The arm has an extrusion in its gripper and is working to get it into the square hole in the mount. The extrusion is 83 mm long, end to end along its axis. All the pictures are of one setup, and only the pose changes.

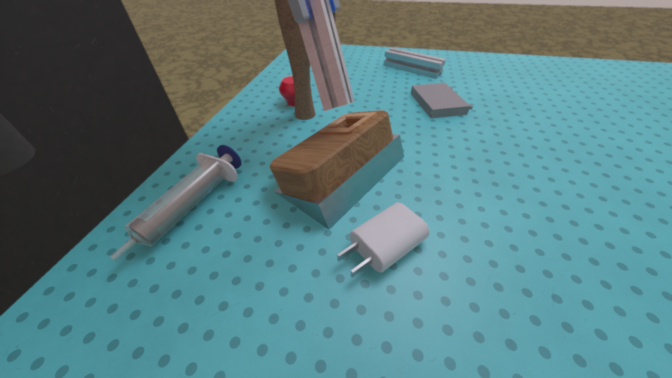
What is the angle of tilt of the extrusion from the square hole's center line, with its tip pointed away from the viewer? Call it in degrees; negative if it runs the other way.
-11.7
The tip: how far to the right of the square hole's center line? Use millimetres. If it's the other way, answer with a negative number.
-1.8
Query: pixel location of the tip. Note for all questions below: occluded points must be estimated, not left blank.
[339, 106]
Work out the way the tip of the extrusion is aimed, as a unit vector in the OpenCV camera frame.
[0.28, 0.91, 0.30]

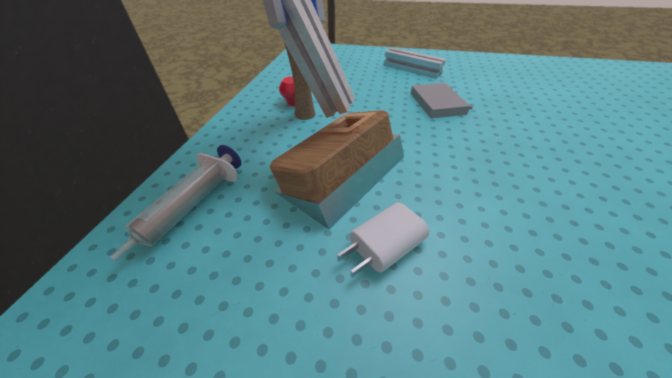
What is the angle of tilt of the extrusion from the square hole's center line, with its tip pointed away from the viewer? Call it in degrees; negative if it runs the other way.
9.5
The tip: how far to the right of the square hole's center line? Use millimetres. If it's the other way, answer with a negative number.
-1.5
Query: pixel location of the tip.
[340, 108]
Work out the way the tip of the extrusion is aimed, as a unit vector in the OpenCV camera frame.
[0.45, 0.67, 0.59]

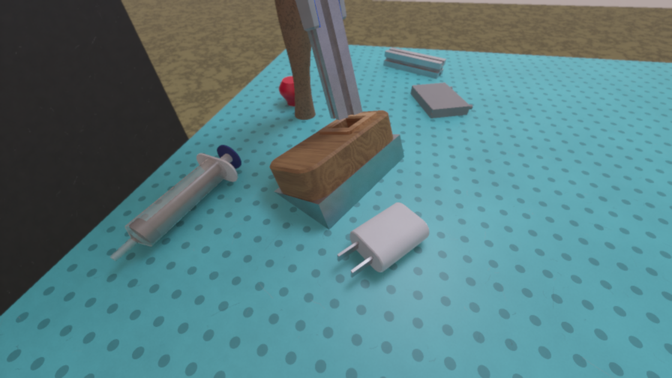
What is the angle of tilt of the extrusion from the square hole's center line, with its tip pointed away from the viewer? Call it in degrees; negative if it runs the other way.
-5.4
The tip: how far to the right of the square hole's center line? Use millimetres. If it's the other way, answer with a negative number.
1.1
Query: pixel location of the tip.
[346, 115]
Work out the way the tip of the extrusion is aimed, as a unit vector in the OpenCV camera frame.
[0.26, 0.88, 0.40]

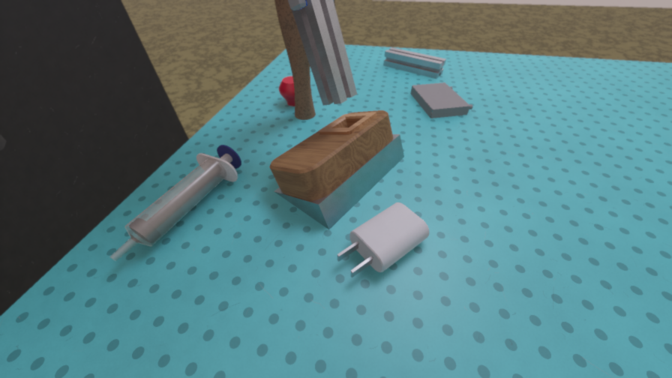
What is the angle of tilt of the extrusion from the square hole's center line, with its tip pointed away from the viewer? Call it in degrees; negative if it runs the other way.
-0.2
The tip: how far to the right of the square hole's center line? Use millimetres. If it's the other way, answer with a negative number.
-0.2
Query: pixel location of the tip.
[339, 99]
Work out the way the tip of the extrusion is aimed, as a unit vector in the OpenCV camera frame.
[0.30, 0.82, 0.48]

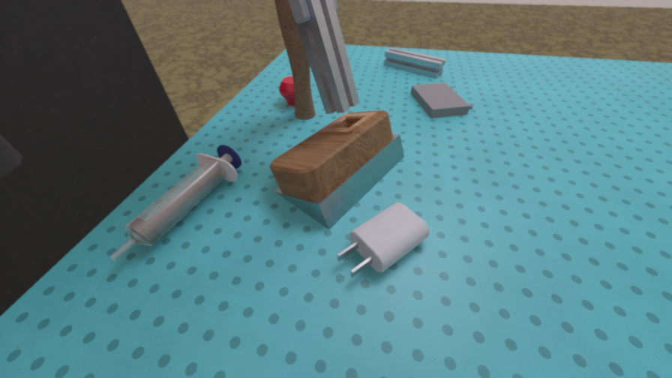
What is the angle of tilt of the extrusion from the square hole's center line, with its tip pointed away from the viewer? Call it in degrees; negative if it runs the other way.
0.0
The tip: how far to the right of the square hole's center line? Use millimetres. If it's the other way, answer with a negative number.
0.0
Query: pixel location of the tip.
[342, 108]
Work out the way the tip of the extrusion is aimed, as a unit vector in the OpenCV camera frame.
[0.30, 0.82, 0.48]

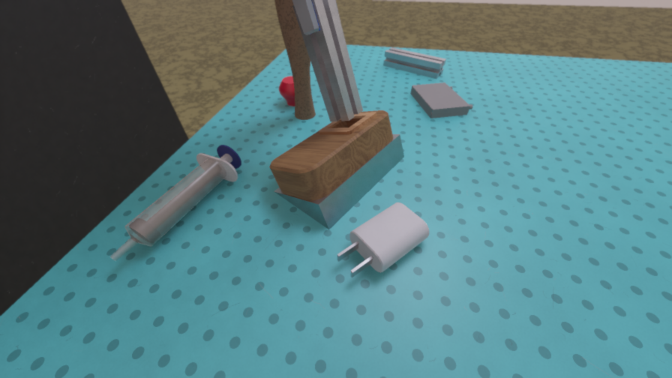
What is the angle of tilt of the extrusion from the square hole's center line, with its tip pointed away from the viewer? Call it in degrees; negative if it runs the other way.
0.0
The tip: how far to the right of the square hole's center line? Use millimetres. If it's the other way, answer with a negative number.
1.3
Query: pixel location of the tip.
[346, 116]
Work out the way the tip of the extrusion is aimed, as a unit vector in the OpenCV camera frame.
[0.30, 0.82, 0.48]
